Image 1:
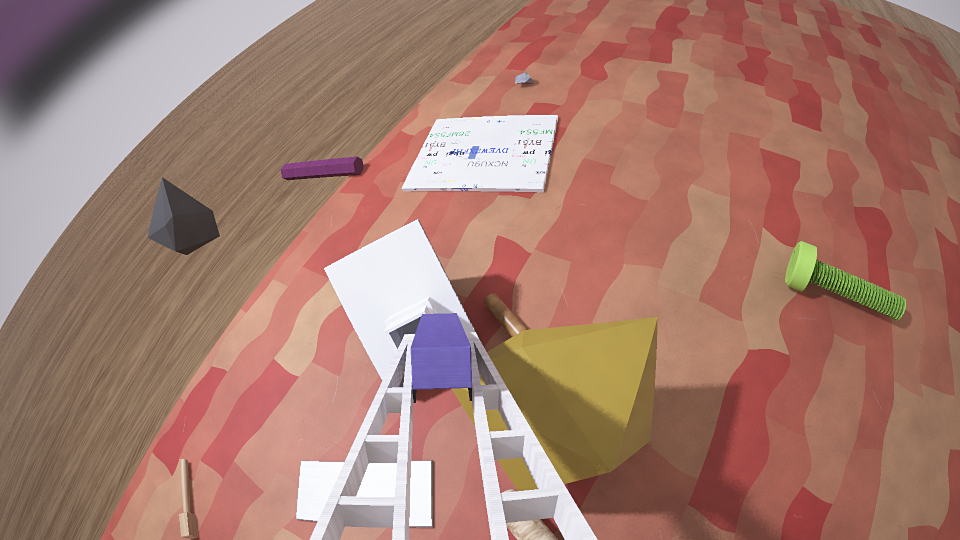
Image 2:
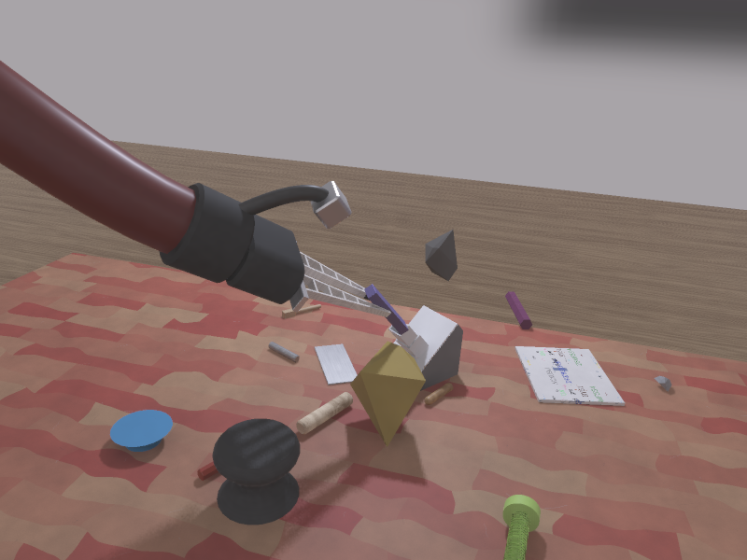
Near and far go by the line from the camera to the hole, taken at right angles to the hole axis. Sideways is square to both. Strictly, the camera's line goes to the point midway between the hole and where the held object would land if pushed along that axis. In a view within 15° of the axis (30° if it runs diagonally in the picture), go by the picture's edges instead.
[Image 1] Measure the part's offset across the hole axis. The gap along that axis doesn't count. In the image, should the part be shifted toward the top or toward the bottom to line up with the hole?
Toward the bottom
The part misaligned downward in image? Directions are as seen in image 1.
No
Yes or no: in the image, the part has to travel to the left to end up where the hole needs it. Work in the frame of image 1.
Yes
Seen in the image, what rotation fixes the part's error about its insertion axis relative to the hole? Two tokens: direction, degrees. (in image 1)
anticlockwise 25.7
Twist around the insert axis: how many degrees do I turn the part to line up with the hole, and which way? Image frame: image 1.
25.7°, counterclockwise
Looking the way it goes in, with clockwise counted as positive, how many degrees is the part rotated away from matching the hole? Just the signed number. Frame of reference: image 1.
+25.7
